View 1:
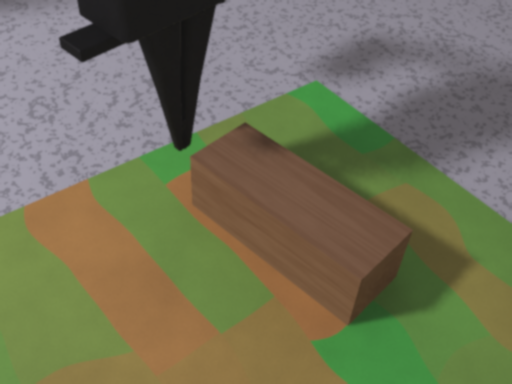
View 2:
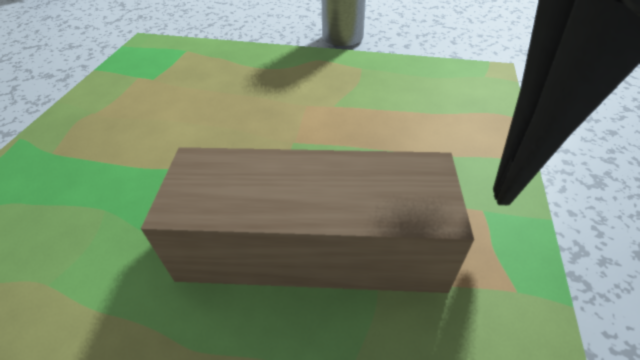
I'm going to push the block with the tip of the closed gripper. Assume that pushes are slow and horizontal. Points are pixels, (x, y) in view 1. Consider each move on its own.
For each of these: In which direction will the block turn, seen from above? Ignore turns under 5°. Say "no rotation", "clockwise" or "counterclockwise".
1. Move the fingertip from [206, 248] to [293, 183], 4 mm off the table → clockwise
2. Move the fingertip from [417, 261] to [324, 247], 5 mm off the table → clockwise
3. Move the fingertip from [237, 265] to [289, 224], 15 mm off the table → no rotation
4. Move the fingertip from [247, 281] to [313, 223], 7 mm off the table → counterclockwise
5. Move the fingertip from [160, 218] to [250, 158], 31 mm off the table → clockwise
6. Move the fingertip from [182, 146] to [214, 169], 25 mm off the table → no rotation
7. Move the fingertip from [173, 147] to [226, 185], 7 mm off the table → no rotation
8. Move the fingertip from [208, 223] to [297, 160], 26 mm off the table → clockwise
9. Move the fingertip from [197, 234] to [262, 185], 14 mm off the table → clockwise
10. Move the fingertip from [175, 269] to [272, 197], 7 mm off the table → clockwise
